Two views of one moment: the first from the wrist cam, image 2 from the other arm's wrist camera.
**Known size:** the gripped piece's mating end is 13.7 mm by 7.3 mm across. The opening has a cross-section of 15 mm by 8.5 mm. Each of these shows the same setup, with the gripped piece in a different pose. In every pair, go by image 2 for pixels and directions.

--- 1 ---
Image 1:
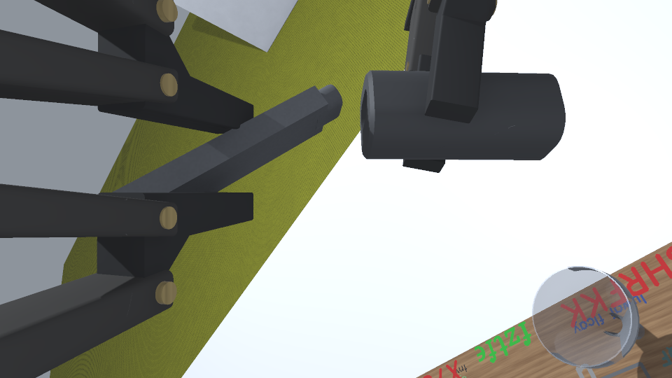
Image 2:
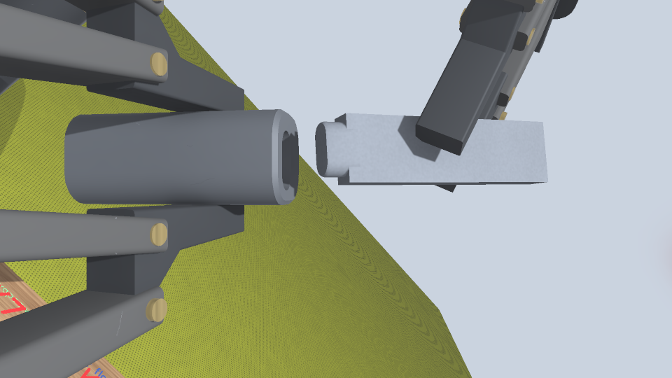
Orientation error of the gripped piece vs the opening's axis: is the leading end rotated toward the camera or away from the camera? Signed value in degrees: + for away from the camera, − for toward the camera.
-34.0
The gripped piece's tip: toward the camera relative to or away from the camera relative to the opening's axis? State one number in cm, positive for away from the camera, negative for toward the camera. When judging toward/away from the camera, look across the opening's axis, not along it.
-0.1
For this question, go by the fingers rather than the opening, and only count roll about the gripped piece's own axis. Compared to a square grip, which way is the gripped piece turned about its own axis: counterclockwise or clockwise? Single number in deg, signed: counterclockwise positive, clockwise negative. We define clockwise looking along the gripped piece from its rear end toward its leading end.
+22.3
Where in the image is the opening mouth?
x=286, y=160
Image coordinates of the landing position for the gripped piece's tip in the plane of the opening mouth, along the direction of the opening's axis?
x=285, y=149
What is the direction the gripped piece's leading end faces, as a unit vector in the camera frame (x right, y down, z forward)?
[-0.91, 0.02, -0.42]

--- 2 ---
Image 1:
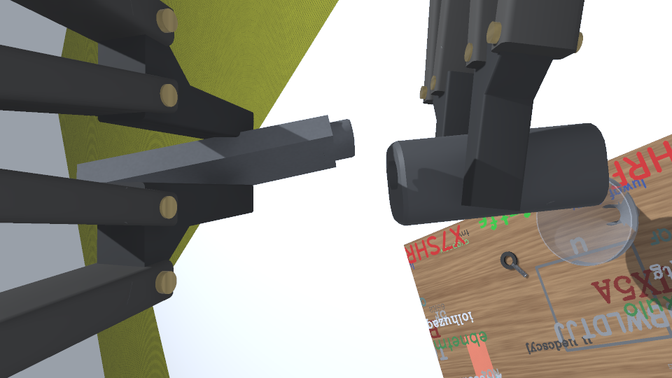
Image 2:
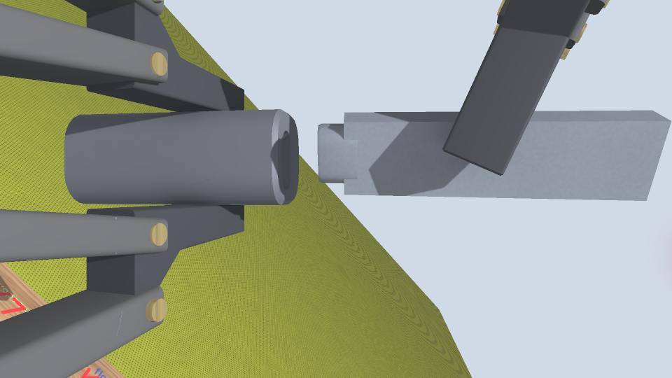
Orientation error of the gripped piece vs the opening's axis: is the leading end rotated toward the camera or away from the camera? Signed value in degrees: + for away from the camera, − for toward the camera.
-6.3
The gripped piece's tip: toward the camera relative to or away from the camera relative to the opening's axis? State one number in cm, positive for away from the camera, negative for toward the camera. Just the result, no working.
-1.1
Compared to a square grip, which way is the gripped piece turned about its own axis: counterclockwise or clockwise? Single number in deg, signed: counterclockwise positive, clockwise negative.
+26.5
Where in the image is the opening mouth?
x=286, y=160
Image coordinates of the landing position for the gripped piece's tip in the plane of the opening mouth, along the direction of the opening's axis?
x=273, y=154
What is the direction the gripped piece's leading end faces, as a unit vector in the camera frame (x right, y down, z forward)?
[-1.00, -0.01, 0.05]

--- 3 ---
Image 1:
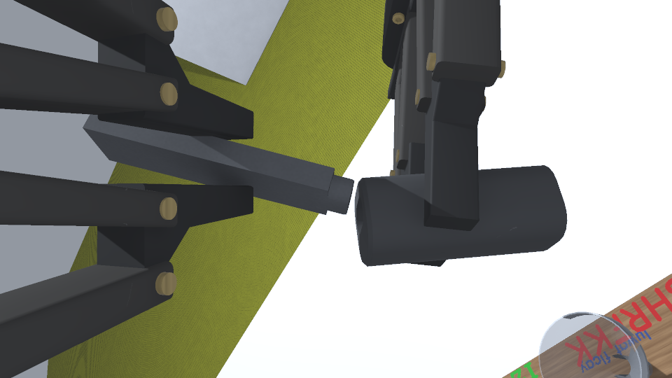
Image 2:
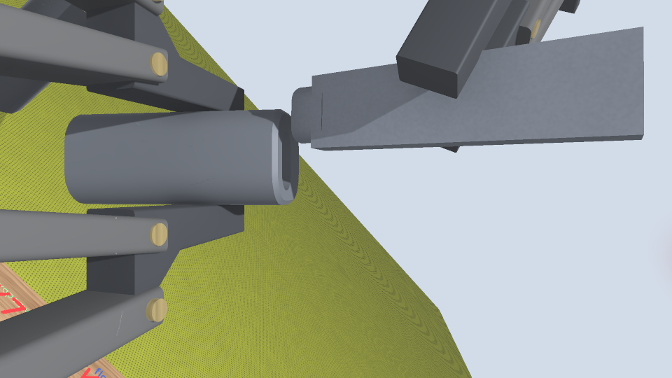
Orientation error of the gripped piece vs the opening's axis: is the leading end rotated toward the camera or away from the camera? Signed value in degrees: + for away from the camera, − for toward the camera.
+20.4
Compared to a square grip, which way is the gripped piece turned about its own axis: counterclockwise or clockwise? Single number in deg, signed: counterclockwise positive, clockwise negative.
+24.7
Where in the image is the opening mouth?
x=286, y=160
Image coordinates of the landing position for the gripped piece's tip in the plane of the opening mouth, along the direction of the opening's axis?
x=285, y=116
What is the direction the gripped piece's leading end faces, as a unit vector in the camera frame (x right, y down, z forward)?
[-0.87, 0.00, 0.49]

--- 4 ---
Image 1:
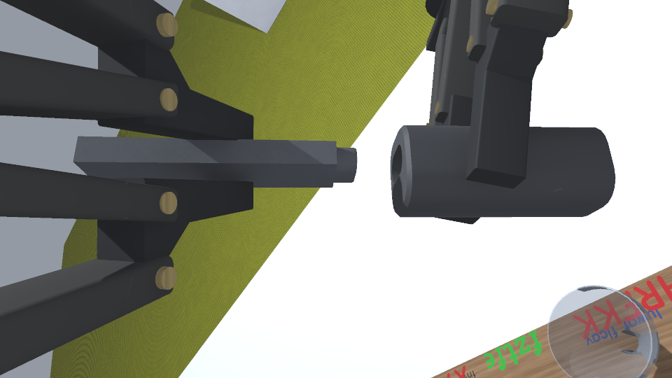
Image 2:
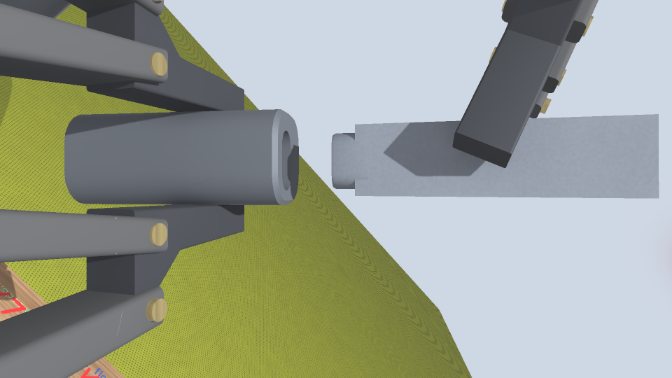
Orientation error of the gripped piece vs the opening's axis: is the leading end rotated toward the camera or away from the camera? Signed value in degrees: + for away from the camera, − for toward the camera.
0.0
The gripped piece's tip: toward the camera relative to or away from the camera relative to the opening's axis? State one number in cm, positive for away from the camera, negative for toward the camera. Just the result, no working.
0.0
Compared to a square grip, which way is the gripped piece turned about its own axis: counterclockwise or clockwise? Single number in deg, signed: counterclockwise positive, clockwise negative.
+20.6
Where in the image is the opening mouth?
x=286, y=160
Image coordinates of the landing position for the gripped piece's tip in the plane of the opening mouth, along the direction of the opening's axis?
x=286, y=161
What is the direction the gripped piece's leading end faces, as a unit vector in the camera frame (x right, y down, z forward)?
[-0.99, 0.00, 0.16]
